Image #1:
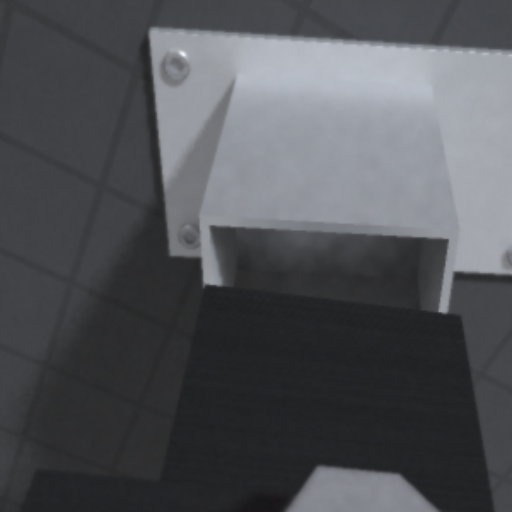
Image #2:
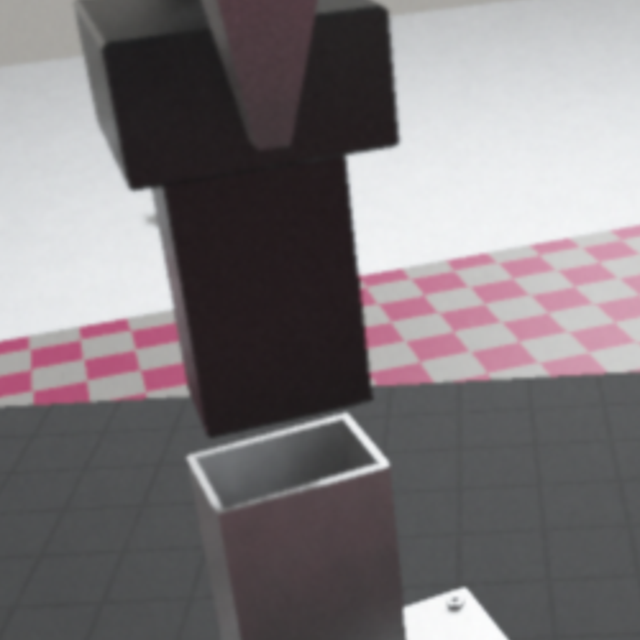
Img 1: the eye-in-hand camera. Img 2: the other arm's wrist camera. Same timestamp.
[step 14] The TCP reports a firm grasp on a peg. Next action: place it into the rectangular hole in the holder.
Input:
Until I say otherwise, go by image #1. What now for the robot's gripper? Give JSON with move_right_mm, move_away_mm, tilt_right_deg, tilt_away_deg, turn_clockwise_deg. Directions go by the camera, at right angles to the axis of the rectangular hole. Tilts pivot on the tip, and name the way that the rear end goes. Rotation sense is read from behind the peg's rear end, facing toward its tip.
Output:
{"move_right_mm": -0.2, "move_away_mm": -1.4, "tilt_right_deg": 0, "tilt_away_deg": 0, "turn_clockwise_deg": -4}
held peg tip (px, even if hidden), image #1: [325, 371]
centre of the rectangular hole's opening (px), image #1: [326, 308]
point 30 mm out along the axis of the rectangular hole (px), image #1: [323, 408]
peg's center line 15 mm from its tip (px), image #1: [323, 426]
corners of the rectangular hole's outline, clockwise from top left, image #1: [209, 225], [449, 238], [428, 381], [217, 370]
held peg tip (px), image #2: [279, 398]
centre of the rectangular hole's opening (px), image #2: [286, 460]
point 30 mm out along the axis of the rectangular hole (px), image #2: [269, 349]
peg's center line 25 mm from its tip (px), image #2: [265, 300]
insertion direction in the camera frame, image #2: [0.06, 0.88, 0.46]
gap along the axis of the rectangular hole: 18 mm
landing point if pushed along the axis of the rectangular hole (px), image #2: [288, 463]
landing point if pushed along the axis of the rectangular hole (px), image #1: [327, 316]
